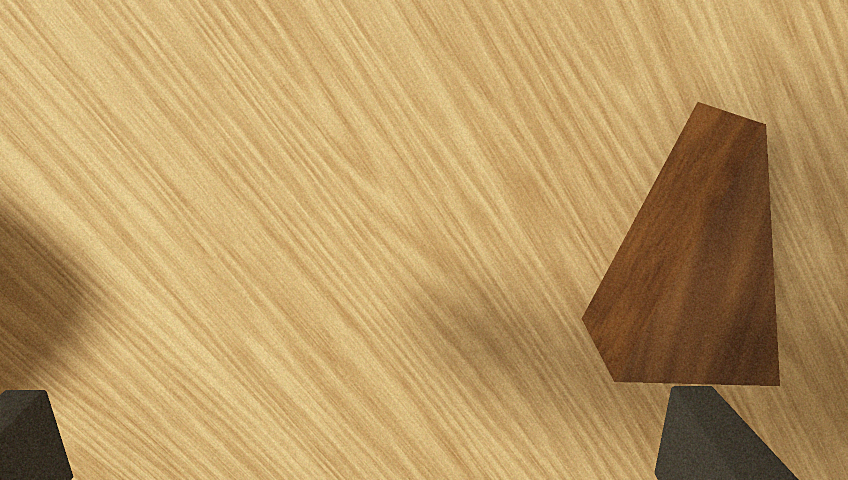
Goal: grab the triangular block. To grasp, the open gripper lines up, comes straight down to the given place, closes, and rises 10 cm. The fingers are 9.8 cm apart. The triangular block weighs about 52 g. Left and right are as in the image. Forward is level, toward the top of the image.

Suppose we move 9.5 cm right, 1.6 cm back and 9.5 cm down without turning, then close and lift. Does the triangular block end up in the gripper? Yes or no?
Yes

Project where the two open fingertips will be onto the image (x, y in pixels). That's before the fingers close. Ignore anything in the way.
[531, 271] and [827, 270]
